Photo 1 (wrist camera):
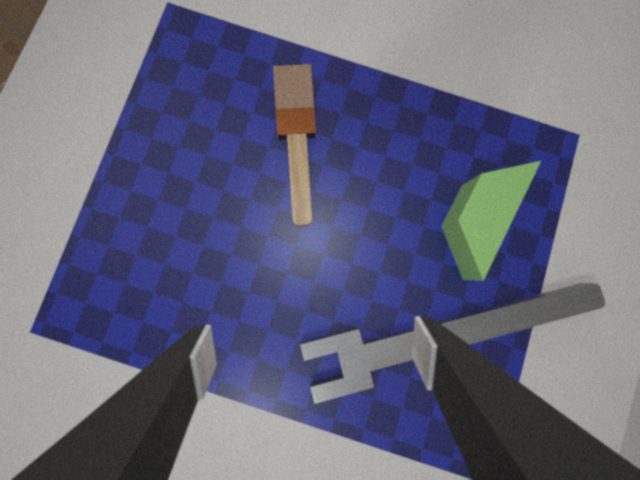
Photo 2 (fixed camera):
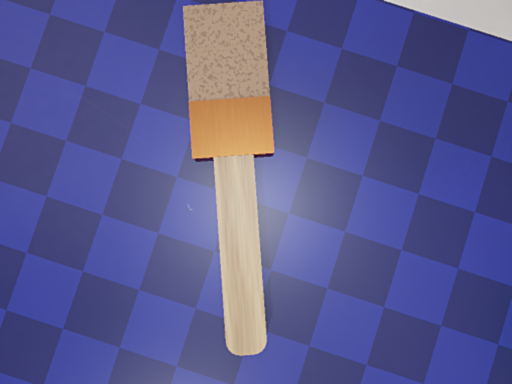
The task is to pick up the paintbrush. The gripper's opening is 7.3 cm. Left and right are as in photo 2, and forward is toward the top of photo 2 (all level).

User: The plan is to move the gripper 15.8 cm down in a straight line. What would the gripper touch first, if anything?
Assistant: Nothing
